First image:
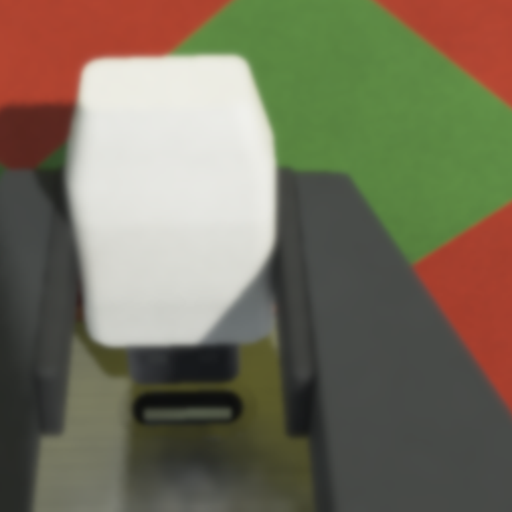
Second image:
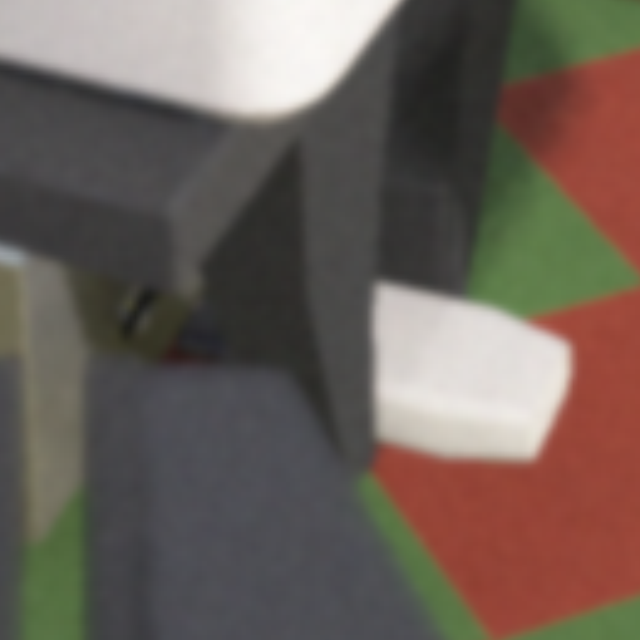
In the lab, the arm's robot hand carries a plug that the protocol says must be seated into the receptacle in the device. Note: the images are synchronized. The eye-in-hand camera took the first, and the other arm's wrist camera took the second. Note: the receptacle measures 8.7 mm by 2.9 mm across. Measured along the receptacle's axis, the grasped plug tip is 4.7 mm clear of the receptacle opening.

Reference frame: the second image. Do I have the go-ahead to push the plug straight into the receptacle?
Yes. It's lined up and straight, so guide it straight in.
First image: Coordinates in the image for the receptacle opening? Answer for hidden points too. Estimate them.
[187, 407]
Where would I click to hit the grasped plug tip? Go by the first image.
[184, 370]
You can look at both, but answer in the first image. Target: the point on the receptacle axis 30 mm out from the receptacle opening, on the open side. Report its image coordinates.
[167, 123]
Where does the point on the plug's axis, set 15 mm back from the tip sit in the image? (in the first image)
[175, 235]
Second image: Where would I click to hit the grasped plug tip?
[196, 315]
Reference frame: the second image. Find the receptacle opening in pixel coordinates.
[142, 302]
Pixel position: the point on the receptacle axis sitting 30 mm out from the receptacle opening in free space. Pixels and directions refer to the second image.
[506, 390]
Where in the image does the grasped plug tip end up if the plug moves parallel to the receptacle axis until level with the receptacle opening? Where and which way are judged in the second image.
[142, 302]
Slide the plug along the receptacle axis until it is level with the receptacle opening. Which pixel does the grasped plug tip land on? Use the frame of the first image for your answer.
[187, 407]
